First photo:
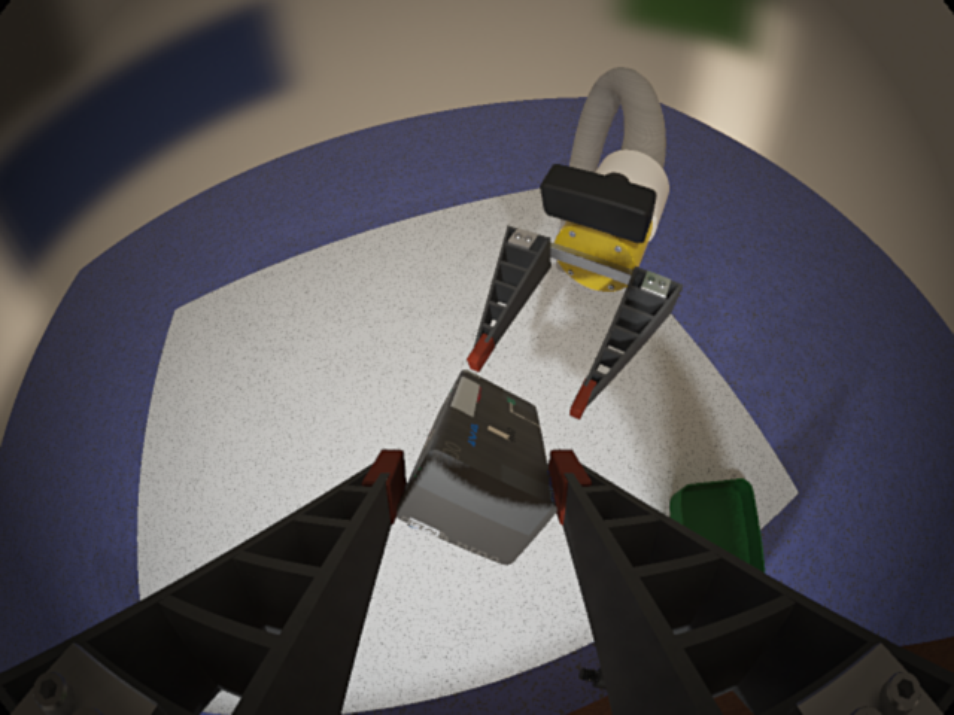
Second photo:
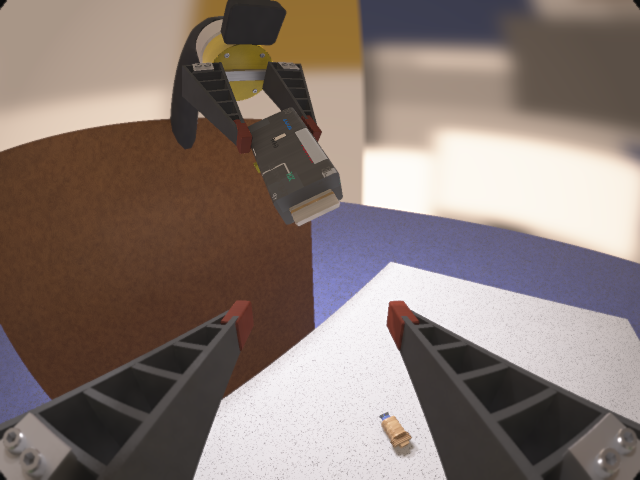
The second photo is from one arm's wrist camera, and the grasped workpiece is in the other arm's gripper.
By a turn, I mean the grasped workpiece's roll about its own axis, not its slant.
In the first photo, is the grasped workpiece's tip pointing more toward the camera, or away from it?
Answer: Away

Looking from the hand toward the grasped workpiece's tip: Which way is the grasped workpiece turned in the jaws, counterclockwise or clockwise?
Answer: Clockwise

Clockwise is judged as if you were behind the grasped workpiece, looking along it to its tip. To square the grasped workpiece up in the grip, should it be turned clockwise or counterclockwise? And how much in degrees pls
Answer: 28° counterclockwise

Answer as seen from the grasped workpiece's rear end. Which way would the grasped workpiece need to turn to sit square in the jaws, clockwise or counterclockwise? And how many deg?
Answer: 28° counterclockwise
